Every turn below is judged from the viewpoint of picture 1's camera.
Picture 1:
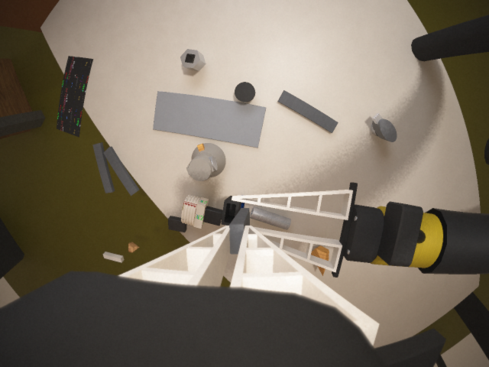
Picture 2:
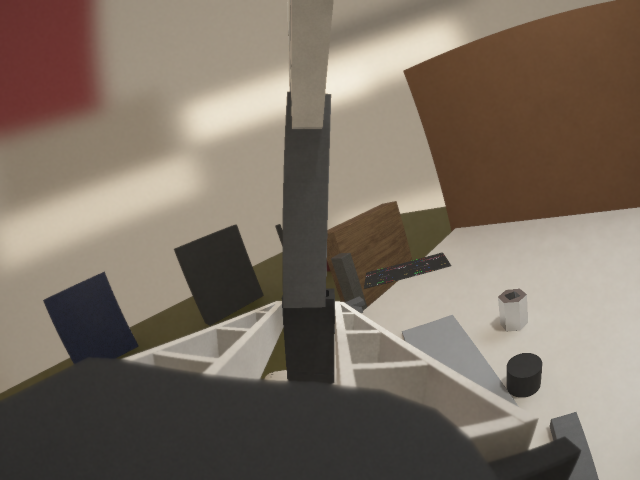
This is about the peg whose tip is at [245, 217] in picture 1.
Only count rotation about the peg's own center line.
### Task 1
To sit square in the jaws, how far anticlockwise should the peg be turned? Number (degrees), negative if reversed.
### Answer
0.0

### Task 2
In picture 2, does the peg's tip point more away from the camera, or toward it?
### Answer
away

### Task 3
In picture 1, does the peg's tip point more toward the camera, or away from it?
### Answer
away
